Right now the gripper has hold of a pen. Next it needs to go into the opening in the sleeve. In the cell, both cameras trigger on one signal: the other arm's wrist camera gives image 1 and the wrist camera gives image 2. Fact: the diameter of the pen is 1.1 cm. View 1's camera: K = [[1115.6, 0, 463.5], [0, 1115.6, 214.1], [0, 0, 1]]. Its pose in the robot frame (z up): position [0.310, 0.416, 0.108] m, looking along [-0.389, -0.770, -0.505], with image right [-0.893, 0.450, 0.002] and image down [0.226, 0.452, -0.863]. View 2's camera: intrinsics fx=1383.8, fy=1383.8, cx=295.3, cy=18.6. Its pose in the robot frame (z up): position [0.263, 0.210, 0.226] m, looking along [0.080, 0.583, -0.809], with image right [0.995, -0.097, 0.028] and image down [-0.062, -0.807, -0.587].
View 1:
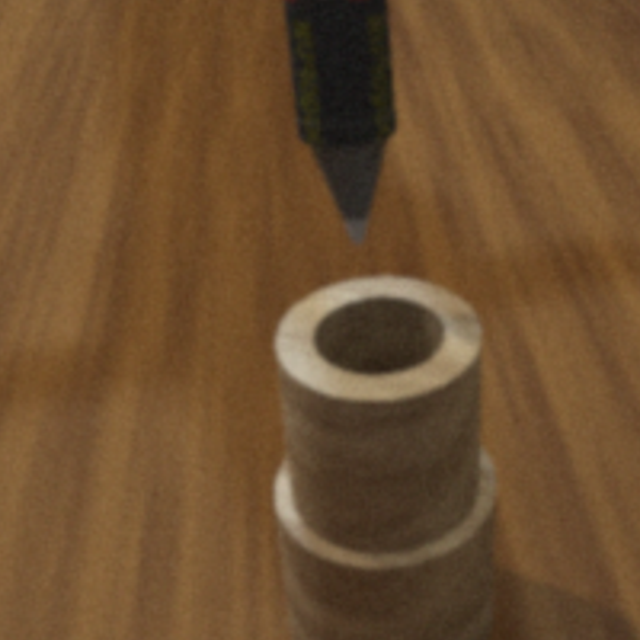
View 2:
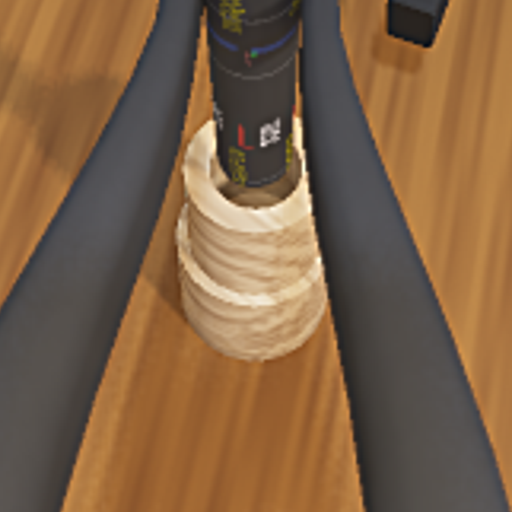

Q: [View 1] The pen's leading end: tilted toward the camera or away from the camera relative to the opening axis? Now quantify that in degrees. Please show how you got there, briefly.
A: If it were straight, the pen would be seen about 58° from end-on
It's seen about 68° from end-on
Its top leans 68 - 58 = 10° away from the camera, so its leading end points toward the camera
=> Toward, 10°
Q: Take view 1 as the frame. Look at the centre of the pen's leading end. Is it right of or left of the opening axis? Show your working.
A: Leading end at (358, 242), opening at (379, 334)
Gap along the axis ≈ 8.1 mm
Pushed straight in, it lands at (361, 299)
Its miss has a component of 16.3 px left
Scale that way ≈ 8.64 px/mm
Offset = 16.3 / 8.64 = 1.9 mm
=> Left
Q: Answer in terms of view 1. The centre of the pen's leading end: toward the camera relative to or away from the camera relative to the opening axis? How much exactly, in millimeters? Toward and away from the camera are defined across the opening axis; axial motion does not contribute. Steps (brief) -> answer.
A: View 1: leading end at (358, 242), opening at (379, 334)
View 2: leading end at (255, 182), opening at (256, 167)
Let g be the gap along the axis, d the offset away from view 1's camera, and s the offset to the right in view 1
s ≈ -1.9 mm
In view 1 it looks 10.6 mm out along the axis: 0.81 g + 0.59 d + 0.01 s = 10.6
In view 2 it looks -2.3 mm out along the axis: 0.5 g - 0.83 d + 0.24 s = -2.3
Solving: g = 8.0 mm, d = 7.0 mm
=> Away, 7.0 mm
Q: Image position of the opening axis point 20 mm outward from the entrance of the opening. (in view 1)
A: (372, 179)
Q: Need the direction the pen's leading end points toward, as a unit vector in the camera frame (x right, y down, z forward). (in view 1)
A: [0.05, 0.93, 0.36]
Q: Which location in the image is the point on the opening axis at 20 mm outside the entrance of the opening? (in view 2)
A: (256, 100)
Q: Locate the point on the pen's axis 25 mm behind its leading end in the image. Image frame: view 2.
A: (254, 120)
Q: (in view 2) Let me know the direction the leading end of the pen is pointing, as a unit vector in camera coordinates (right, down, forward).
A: [-0.02, 0.45, 0.89]
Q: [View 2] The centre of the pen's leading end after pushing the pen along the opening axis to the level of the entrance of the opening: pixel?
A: (255, 207)
